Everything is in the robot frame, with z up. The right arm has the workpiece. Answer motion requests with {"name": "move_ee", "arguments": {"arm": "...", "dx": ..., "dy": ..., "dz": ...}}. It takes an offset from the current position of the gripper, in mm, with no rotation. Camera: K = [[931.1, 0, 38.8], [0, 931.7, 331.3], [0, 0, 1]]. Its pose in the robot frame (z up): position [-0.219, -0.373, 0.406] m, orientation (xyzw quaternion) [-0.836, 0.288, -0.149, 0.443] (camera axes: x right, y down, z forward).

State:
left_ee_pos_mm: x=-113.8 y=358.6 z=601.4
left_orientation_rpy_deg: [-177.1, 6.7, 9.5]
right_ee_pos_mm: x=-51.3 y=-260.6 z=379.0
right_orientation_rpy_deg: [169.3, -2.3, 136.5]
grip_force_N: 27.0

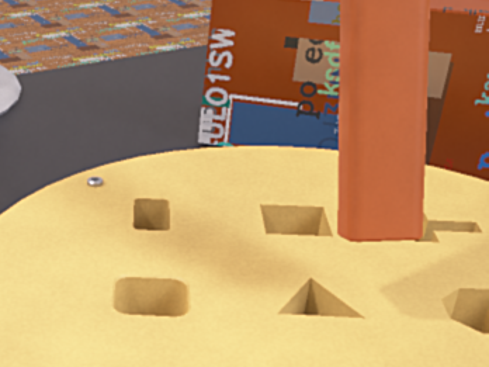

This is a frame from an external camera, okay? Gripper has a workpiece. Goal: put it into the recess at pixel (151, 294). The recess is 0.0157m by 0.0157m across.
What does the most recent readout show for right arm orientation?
[169.3, -2.3, 136.5]
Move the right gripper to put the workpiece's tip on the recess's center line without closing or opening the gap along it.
{"name": "move_ee", "arguments": {"arm": "right", "dx": -31.2, "dy": 31.5, "dz": 0.0}}
